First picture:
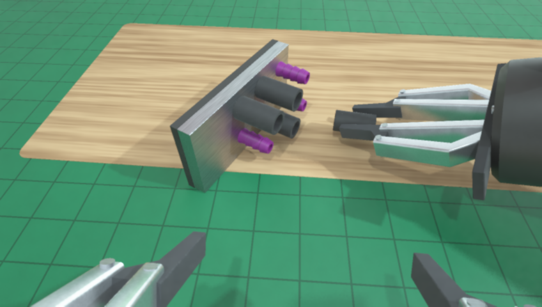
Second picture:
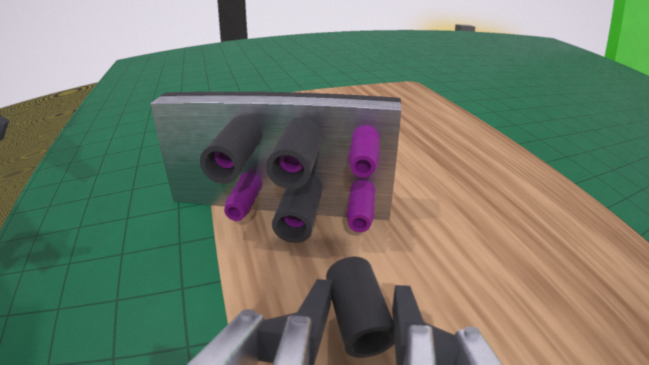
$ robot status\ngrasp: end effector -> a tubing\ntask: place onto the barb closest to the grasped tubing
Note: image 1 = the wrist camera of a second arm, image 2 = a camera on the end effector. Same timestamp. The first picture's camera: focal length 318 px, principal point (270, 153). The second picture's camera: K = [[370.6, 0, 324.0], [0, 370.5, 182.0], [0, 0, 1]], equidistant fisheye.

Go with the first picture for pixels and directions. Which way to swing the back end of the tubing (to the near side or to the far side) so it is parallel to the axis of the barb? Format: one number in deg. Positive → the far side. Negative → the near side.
-14
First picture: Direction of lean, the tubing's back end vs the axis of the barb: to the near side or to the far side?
far side
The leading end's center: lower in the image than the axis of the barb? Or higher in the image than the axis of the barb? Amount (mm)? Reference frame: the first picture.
lower, 2.3 mm
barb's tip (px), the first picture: (304, 106)
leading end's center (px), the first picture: (334, 120)
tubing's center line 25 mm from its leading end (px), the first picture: (363, 124)
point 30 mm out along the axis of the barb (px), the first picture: (334, 117)
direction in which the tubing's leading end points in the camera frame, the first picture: [-0.98, -0.16, 0.15]
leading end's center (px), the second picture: (348, 273)
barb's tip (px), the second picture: (359, 223)
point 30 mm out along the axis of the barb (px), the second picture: (354, 270)
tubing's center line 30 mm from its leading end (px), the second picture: (368, 332)
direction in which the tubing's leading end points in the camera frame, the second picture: [-0.18, -0.52, 0.83]
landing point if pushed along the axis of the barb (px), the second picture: (354, 225)
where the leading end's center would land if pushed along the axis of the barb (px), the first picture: (303, 108)
